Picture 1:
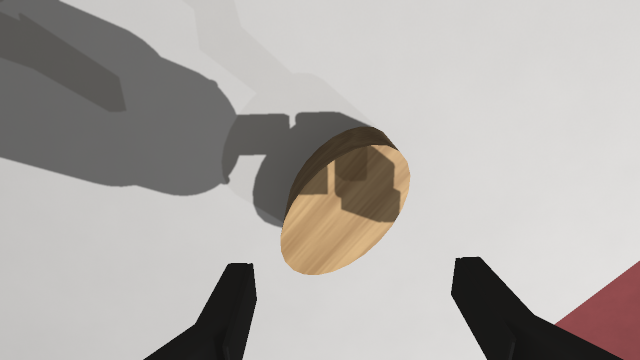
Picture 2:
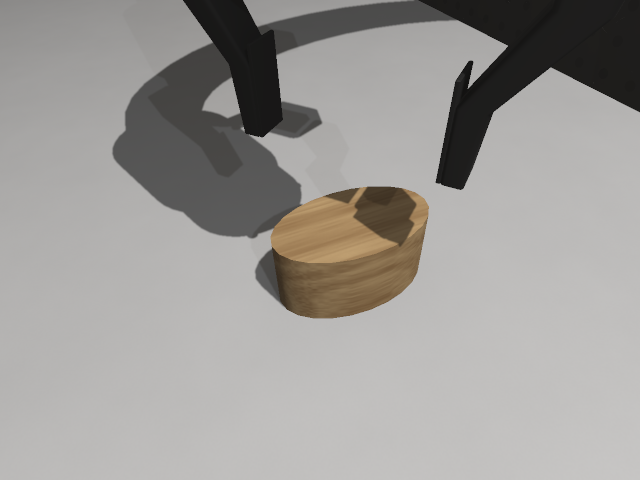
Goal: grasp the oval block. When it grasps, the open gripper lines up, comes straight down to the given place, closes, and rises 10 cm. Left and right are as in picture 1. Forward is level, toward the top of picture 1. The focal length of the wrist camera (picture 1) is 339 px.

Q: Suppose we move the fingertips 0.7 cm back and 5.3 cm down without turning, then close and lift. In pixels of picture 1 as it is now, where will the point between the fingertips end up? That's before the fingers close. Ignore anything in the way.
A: (341, 221)

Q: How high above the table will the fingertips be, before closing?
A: 2.0 cm

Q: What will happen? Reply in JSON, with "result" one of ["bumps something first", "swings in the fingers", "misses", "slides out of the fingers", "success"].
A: {"result": "success"}

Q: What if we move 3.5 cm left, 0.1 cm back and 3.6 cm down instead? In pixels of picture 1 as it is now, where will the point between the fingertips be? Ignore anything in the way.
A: (262, 227)

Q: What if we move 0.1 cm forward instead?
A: (354, 276)

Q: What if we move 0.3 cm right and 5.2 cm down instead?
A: (349, 208)
